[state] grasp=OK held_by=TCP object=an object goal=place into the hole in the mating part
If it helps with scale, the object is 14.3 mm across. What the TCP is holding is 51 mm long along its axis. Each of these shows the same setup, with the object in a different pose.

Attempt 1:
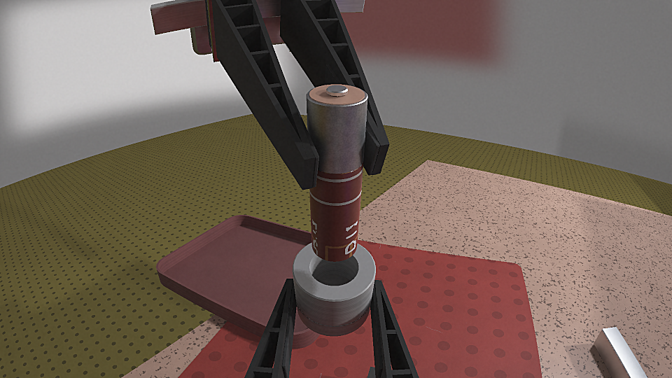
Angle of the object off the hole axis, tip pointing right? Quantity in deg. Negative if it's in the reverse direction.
0
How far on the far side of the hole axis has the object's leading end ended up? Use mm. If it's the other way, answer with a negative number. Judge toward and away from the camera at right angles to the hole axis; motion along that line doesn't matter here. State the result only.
0.0
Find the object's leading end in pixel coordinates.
[334, 245]

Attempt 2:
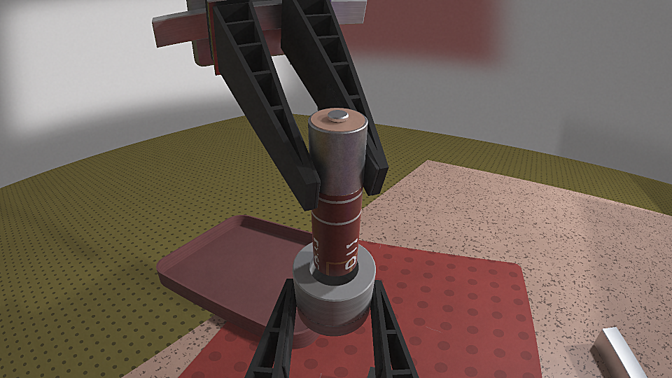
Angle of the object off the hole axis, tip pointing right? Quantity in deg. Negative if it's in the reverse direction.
0
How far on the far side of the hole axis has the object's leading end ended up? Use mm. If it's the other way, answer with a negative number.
-0.8
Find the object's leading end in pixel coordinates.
[335, 260]

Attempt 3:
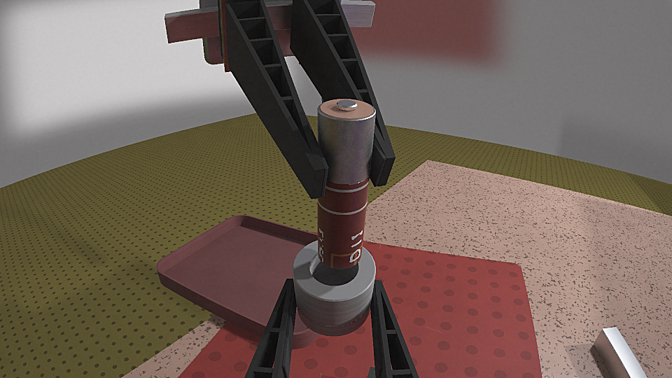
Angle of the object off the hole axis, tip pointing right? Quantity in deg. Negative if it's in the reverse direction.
-1
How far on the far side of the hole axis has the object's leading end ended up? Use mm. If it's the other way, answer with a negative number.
0.7
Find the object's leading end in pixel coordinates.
[339, 253]

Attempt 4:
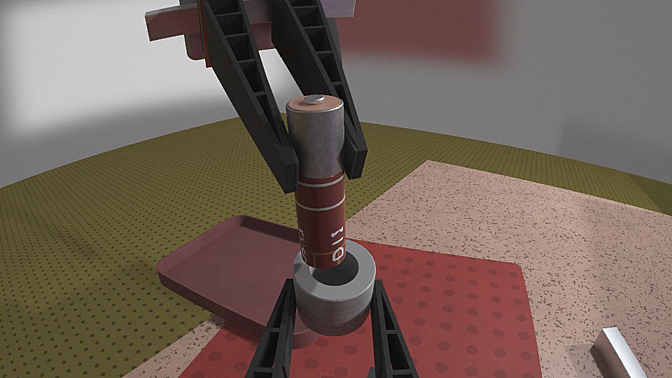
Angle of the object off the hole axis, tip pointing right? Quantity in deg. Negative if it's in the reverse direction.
2
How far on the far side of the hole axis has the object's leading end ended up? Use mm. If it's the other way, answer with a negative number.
-0.4
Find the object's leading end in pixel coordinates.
[323, 254]

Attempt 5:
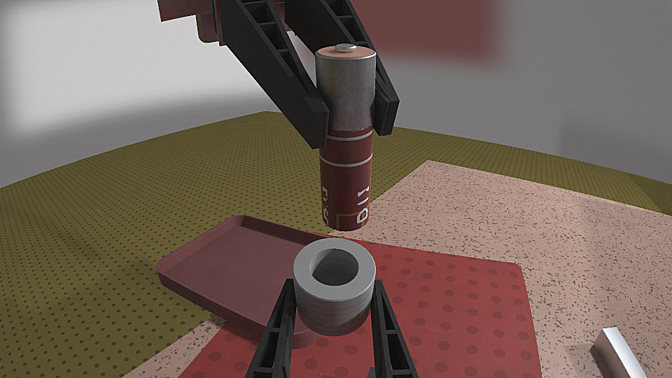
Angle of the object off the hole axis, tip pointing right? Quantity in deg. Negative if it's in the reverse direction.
2
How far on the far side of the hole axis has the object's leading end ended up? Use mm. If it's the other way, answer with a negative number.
3.6
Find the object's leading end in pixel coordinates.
[345, 216]

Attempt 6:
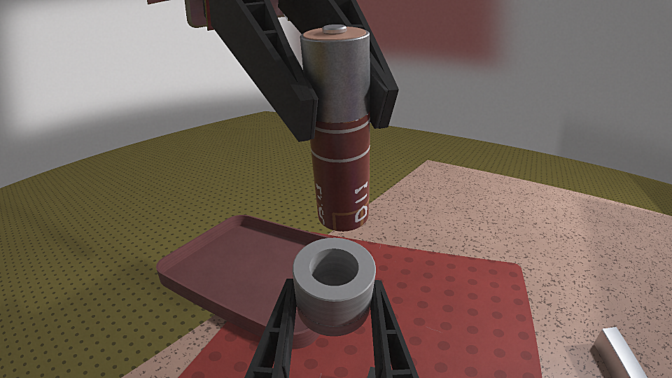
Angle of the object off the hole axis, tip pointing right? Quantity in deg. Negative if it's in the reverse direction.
4
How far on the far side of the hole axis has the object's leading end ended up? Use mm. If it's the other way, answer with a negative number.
-2.4
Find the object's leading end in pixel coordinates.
[343, 214]
